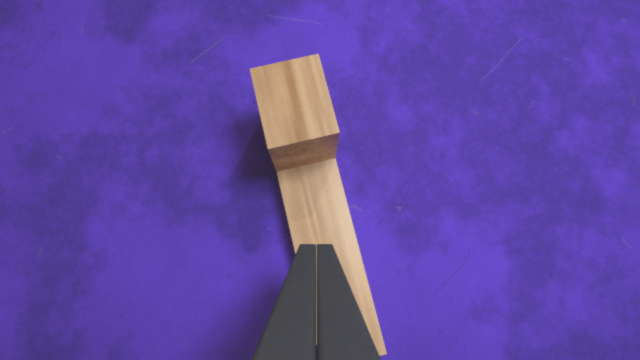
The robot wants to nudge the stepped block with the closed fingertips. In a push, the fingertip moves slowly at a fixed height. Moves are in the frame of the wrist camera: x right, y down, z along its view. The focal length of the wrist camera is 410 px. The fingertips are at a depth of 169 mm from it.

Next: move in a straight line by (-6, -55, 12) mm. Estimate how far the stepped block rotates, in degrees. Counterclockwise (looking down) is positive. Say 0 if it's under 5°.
0
